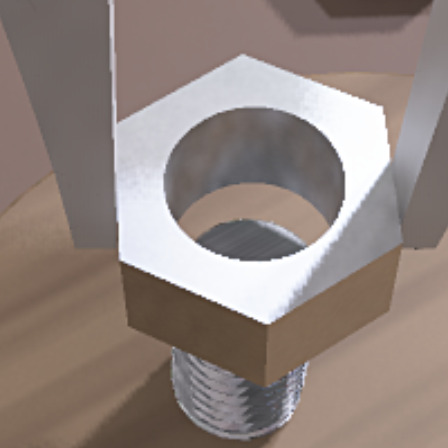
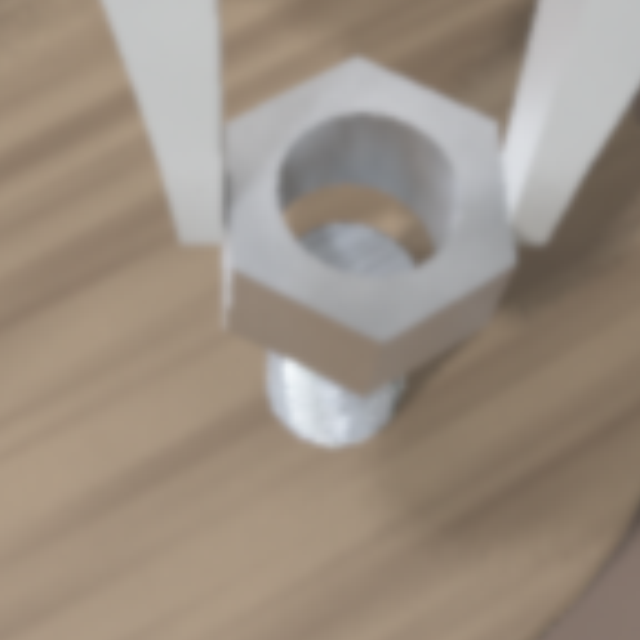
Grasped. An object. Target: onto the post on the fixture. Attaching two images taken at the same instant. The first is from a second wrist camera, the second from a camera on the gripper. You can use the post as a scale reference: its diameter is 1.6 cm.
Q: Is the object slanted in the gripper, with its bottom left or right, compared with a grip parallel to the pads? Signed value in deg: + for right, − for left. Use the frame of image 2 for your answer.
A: -3

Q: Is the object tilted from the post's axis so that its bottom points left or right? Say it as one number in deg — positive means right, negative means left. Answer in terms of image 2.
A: -3

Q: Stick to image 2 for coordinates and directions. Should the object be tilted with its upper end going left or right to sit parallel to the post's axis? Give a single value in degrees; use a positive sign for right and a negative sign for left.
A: -3
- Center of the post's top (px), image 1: [250, 280]
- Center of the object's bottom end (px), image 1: [252, 254]
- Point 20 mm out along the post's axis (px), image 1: [264, 181]
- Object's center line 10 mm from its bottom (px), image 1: [253, 202]
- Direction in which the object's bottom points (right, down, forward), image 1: [0.05, 0.52, 0.85]
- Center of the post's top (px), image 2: [347, 286]
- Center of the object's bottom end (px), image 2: [352, 259]
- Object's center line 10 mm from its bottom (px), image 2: [364, 211]
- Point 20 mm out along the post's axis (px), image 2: [359, 185]
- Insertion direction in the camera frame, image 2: [0.00, 0.50, 0.87]
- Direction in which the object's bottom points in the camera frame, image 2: [-0.06, 0.48, 0.88]
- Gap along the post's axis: 5.8 mm
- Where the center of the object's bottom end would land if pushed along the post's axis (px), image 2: [349, 286]
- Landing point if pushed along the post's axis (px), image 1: [248, 280]
